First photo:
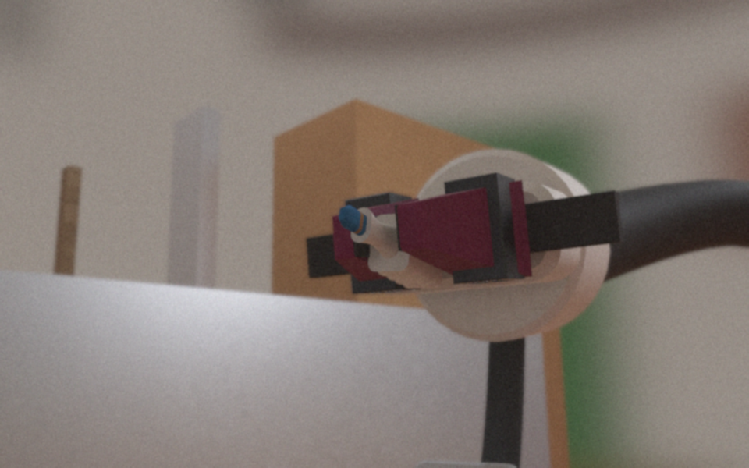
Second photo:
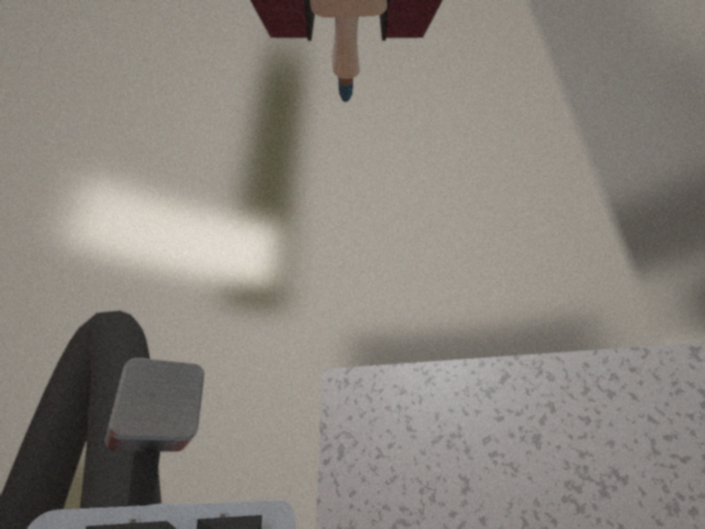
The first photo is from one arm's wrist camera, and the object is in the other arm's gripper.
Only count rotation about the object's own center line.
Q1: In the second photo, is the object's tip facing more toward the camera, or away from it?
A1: away
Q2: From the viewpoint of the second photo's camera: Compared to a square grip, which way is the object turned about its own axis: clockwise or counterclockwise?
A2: counterclockwise
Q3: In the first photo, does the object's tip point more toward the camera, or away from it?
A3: toward
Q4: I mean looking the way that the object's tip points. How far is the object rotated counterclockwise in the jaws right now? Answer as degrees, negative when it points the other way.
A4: 4
